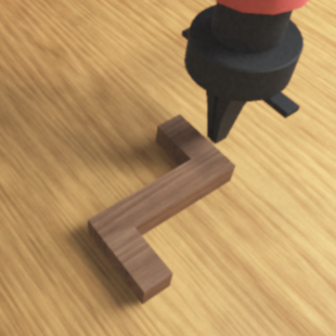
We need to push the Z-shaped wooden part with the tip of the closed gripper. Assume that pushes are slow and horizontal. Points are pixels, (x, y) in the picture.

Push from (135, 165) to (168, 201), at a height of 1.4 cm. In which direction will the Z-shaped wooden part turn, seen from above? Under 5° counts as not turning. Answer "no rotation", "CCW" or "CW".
no rotation
